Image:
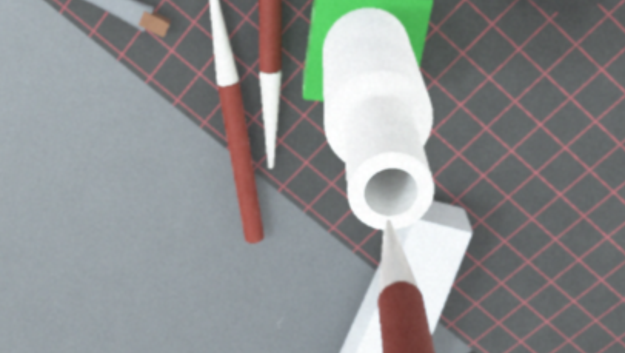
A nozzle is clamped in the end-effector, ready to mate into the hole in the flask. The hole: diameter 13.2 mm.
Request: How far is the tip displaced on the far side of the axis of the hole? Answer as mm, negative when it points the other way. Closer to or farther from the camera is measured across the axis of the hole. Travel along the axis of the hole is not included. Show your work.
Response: Tip at [388, 222], hole at [390, 192]
Gap along the axis ≈ 5.4 mm
Pushed straight in, it lands at [387, 212]
Its miss has a component of 18.8 px away from the camera
Scale that way ≈ 3.7 px/mm
Offset = 18.8 / 3.7 = 5.1 mm
=> 5.1
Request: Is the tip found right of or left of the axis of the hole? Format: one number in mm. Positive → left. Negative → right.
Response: 1.7
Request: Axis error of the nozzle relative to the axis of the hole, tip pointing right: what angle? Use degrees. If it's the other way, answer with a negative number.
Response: 0
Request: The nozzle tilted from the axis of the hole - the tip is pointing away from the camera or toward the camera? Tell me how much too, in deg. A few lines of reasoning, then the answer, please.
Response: Tip at [388, 222]
50 mm back along its center line: [402, 317]
If it were straight, that would be at [406, 334]
The difference has a component of 17.4 px toward the camera
At about 4.39 px/mm, that's 17.4 / 4.39 = 4.0 mm
Its rear end leans asin(4.0 / 50) = 5° that way, so its tip points away from the camera
=> away, 5 deg
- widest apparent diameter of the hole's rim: 56 px
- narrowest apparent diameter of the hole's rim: 49 px
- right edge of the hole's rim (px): [418, 187]
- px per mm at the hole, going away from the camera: 3.7
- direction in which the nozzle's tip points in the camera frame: [0.16, -0.43, 0.89]
